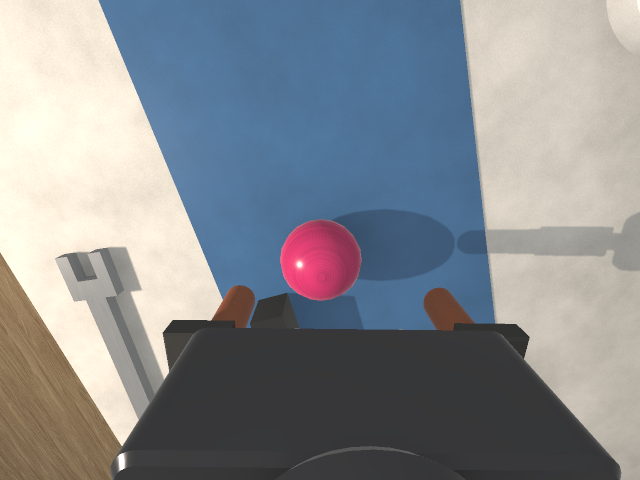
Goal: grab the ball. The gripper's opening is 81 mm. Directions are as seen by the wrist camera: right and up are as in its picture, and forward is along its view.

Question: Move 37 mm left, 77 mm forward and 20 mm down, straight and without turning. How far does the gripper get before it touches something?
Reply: All the way
